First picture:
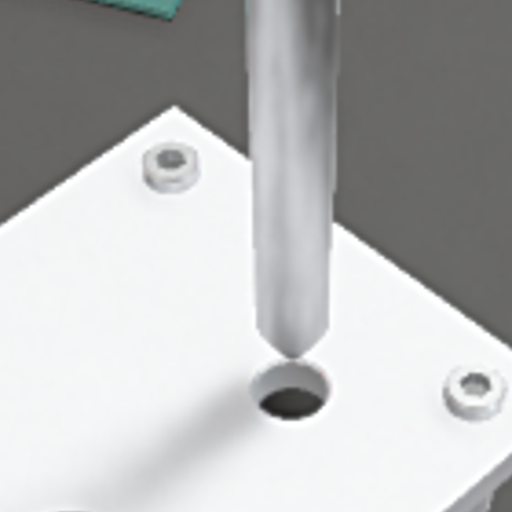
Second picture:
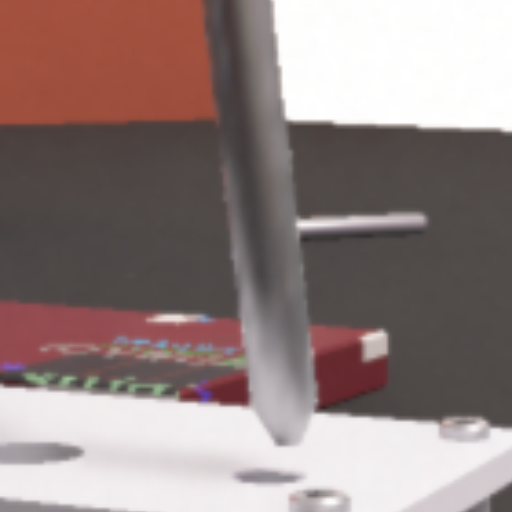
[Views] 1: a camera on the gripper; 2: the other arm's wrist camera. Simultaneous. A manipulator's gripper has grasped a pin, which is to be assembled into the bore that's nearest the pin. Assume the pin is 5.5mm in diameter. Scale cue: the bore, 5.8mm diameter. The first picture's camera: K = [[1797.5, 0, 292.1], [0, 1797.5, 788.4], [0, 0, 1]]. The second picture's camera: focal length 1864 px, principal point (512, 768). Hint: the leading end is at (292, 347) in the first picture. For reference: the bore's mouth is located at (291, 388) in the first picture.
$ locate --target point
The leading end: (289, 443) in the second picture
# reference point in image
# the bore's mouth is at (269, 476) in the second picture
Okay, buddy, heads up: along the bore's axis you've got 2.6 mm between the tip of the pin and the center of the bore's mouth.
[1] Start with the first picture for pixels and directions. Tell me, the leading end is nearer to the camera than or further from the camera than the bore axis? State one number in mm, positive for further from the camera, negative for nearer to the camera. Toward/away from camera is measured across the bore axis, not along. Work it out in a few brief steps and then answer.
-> The first picture: leading end at (292, 347), bore at (291, 388)
The second picture: leading end at (289, 443), bore at (269, 476)
Let g be the gap along the axis, d the offset away from the first picture's camera, and s the offset to the right in the first picture
s ≈ 0.1 mm
In the first picture it looks 3.1 mm out along the axis: 0.65 g + 0.76 d = 3.1
In the second picture it looks 2.7 mm out along the axis: 0.98 g + 0.07 d - 0.2 s = 2.7
Solving: g = 2.6 mm, d = 1.8 mm
So: 1.8
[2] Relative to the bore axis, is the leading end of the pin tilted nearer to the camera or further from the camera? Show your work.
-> Leading end at (292, 347)
30 mm back along its center line: (292, 48)
If it were straight, that would be at (292, 12)
The difference has a component of 34.3 px nearer to the camera
At about 11.3 px/mm, that's 34.3 / 11.3 = 3.0 mm
Its tail end leans asin(3.0 / 30) = 6° that way, so its leading end points further from the camera
So: Further
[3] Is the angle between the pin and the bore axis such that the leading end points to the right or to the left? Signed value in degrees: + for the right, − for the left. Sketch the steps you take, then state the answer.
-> Leading end at (292, 347)
30 mm back along its center line: (292, 48)
If it were straight, that would be at (292, 12)
The difference has a component of 0.2 px to the left
At about 16.44 px/mm, that's 0.2 / 16.44 = 0.0 mm
Its tail end leans asin(0.0 / 30) = 0° that way
So: 0
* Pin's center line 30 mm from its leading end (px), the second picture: (244, 63)
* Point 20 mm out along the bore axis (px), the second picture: (263, 230)
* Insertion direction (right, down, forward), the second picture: [-0.02, 0.93, 0.36]
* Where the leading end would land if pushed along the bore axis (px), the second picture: (289, 474)
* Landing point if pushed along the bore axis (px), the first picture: (292, 370)
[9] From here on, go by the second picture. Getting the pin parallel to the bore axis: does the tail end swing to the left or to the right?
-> Right
